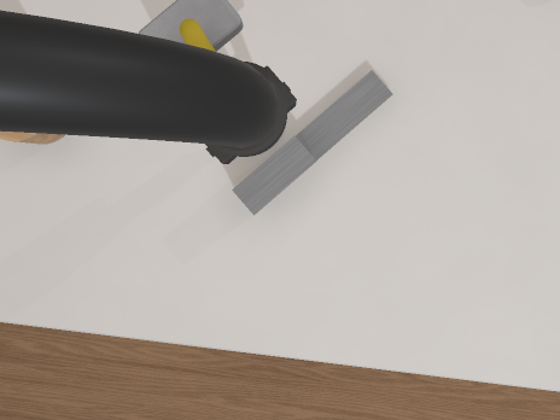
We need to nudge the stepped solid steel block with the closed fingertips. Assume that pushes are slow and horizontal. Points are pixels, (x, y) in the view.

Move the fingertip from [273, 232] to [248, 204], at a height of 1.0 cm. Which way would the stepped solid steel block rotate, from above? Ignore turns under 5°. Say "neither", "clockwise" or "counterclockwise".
clockwise
